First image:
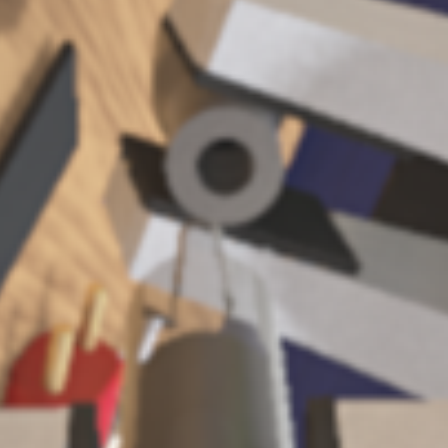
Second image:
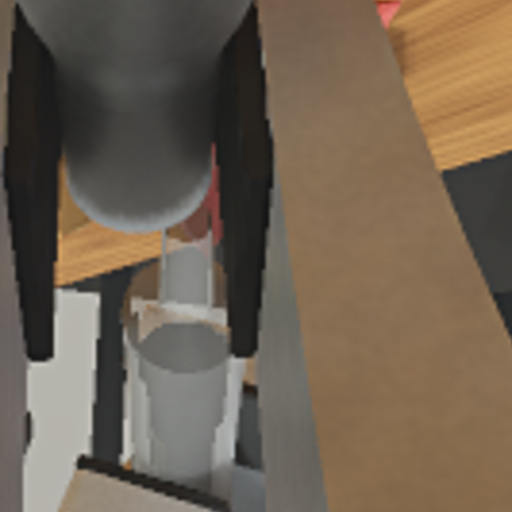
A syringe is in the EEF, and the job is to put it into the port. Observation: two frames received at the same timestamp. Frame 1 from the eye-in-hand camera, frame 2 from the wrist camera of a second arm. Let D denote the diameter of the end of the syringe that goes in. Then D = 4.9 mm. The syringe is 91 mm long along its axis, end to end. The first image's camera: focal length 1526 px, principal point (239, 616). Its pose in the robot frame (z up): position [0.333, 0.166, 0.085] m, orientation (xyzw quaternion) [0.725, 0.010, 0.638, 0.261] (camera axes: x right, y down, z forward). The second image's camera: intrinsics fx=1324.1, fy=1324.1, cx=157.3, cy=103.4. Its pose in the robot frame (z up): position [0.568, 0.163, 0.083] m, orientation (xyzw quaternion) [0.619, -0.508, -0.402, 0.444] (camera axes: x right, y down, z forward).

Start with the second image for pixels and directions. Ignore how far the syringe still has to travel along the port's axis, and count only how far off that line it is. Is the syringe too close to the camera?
No.
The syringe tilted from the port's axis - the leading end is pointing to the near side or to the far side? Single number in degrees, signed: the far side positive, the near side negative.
0.1
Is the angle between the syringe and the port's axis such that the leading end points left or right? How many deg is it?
left, 0.8°
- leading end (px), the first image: (200, 240)
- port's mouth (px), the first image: (225, 167)
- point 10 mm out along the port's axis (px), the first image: (228, 203)
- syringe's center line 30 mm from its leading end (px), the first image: (203, 393)
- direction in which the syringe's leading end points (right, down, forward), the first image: [-0.03, -0.57, 0.82]
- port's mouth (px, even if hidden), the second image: (138, 167)
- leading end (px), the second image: (187, 220)
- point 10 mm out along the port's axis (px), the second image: (139, 231)
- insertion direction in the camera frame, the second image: [0.00, -0.55, -0.84]
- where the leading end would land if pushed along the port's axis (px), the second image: (190, 152)
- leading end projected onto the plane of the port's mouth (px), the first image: (198, 201)
